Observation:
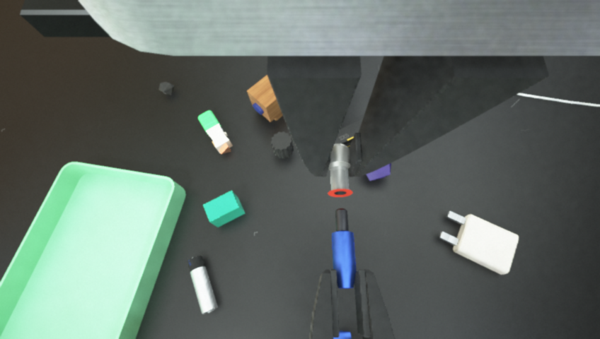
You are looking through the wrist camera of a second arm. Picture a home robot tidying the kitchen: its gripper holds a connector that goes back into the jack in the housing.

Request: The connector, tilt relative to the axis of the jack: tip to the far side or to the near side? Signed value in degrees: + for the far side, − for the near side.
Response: 0
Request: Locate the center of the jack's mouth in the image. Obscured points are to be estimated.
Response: (340, 193)
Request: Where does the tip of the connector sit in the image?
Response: (341, 209)
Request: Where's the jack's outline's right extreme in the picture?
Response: (346, 192)
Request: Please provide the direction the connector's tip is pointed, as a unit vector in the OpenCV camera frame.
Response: [0.00, -0.91, 0.41]
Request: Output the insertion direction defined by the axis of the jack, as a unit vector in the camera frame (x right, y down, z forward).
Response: [0.00, -0.91, 0.41]
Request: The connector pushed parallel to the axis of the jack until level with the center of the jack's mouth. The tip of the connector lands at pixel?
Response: (340, 193)
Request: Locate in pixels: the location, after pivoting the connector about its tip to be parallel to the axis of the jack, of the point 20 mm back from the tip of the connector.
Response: (343, 254)
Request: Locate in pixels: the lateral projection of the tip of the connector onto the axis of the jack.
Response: (341, 208)
